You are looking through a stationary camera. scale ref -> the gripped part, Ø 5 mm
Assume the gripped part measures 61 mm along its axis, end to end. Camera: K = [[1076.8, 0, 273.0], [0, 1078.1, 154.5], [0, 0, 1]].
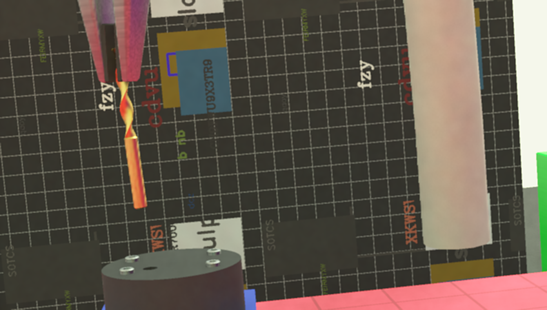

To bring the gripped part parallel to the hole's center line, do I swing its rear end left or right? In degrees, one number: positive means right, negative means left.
+3

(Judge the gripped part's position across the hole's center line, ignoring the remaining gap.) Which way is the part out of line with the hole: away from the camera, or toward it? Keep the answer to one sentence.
It is out of line toward the camera.

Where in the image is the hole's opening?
x=150, y=268

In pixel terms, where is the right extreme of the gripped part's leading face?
x=145, y=206

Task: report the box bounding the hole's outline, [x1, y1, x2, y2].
[142, 266, 157, 270]

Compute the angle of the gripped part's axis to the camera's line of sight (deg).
79°

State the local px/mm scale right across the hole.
2.6

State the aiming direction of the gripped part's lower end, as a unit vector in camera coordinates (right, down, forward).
[0.12, 0.98, 0.16]

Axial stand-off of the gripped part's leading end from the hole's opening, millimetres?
24.9 mm

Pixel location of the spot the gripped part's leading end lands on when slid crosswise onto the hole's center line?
x=144, y=205

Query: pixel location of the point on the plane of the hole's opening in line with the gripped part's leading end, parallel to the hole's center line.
x=146, y=271

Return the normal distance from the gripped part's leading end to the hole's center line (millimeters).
4.9 mm
